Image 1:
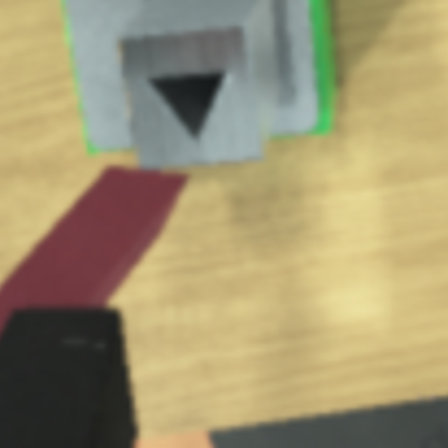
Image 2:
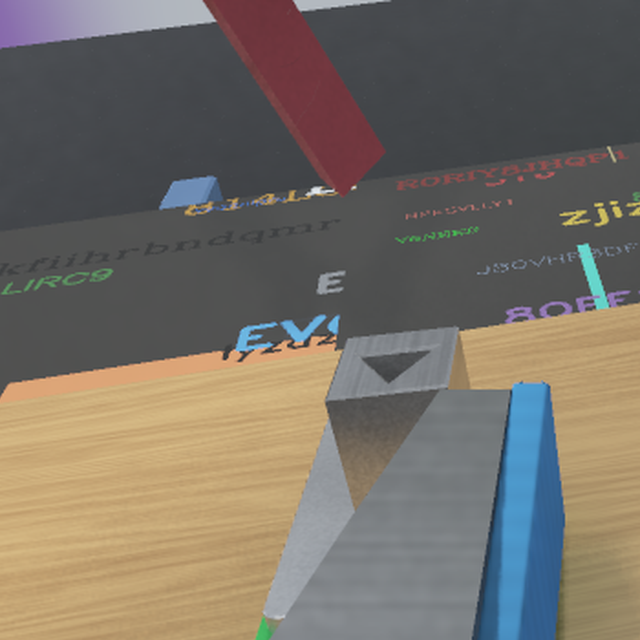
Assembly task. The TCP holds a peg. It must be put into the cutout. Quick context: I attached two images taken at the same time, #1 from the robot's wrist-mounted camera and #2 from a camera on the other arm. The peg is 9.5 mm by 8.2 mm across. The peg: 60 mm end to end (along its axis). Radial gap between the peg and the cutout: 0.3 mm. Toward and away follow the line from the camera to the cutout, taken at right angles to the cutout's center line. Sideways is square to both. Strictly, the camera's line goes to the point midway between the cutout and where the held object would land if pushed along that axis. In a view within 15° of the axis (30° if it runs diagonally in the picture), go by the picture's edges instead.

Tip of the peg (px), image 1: (152, 192)
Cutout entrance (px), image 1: (189, 98)
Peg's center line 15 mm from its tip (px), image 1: (82, 276)
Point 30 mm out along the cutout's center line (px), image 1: (142, 191)
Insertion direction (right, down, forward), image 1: [0.00, -0.55, 0.83]
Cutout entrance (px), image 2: (394, 360)
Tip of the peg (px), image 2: (349, 175)
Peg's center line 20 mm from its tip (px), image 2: (256, 30)
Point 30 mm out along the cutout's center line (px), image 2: (344, 147)
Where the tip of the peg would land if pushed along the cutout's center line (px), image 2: (394, 364)
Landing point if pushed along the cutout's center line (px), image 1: (193, 109)
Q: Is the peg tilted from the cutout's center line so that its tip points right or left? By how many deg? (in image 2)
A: Right, 18.9°
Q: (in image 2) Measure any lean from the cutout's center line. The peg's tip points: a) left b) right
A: b
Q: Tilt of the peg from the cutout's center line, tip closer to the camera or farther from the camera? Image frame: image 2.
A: Farther
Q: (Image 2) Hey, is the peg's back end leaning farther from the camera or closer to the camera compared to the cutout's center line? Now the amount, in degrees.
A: Closer, 4.5°
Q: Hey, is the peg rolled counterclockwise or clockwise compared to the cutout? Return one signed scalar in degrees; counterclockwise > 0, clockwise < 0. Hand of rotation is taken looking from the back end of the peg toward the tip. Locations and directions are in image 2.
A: -3.7
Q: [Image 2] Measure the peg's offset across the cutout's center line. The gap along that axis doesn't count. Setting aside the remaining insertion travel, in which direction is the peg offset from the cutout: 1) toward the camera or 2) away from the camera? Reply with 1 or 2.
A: 1
